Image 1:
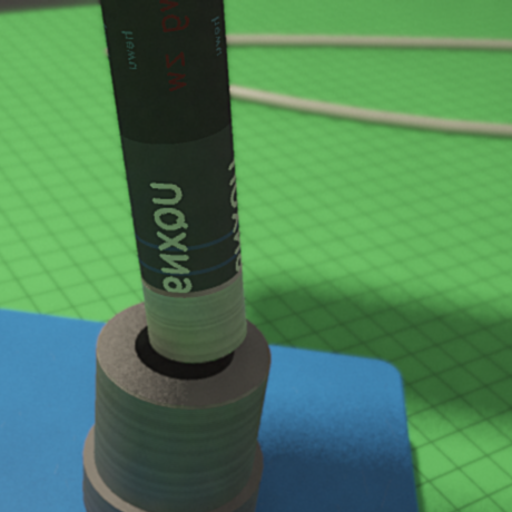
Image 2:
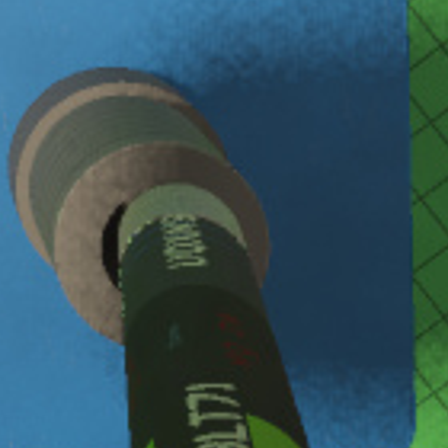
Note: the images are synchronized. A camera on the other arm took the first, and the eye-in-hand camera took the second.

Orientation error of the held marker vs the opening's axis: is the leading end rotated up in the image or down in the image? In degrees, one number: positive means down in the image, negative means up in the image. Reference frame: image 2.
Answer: 1

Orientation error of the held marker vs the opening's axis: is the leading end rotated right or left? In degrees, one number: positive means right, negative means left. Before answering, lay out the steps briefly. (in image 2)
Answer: Leading end at (179, 241)
50 mm back along its center line: (209, 403)
If it were straight, that would be at (299, 415)
The difference has a component of 87.6 px left
At about 9.8 px/mm, that's 87.6 / 9.8 = 8.9 mm
Its tail end leans asin(8.9 / 50) = 10° that way, so its leading end points right
Answer: 10

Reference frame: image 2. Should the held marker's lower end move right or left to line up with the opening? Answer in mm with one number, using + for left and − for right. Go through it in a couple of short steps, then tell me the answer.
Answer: Leading end at (179, 241), opening at (162, 248)
Gap along the axis ≈ 1.5 mm
Pushed straight in, it lands at (177, 237)
Its miss has a component of 14.8 px right
Scale that way ≈ 7.22 px/mm
Offset = 14.8 / 7.22 = 2.0 mm
Answer: 2.0

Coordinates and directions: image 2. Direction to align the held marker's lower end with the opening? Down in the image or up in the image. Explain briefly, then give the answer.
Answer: Leading end at (179, 241), opening at (162, 248)
Gap along the axis ≈ 1.5 mm
Pushed straight in, it lands at (177, 237)
Its miss has a component of 11.2 px up in the image
Scale that way ≈ 7.08 px/mm
Offset = 11.2 / 7.08 = 1.6 mm
Answer: down
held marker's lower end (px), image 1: (198, 336)
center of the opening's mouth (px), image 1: (184, 347)
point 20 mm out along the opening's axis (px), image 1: (194, 248)
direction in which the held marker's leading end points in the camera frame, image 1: [0.09, 0.82, 0.57]
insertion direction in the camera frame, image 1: [-0.08, 0.79, 0.60]
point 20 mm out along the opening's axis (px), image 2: (199, 306)
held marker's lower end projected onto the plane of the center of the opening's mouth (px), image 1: (197, 343)
